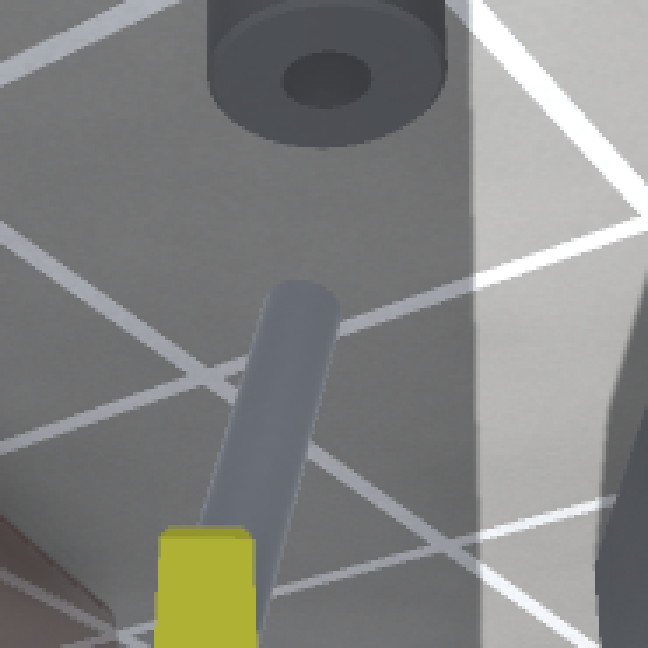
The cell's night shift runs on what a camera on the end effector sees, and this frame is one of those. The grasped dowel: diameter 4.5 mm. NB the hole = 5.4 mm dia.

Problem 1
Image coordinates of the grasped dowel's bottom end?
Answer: [302, 311]
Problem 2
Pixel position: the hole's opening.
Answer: [326, 80]
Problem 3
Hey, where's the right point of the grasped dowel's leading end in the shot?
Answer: [341, 314]
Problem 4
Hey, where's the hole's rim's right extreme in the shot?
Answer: [372, 78]
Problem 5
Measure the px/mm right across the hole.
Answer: 16.7
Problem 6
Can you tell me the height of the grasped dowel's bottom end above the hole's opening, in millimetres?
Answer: 16.2
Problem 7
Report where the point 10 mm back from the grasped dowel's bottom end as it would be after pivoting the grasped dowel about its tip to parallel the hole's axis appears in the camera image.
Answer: [304, 468]
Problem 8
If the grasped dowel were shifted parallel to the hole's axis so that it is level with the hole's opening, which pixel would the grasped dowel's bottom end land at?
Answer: [299, 79]
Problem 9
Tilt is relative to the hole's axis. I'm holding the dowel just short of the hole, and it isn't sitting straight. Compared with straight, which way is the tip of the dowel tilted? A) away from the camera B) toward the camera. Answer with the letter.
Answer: A
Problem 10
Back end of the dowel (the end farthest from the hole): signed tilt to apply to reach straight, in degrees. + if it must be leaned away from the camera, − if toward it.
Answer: 19.4°
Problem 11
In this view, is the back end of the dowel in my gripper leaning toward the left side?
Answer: Yes
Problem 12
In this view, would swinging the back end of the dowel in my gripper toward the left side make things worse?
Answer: Yes
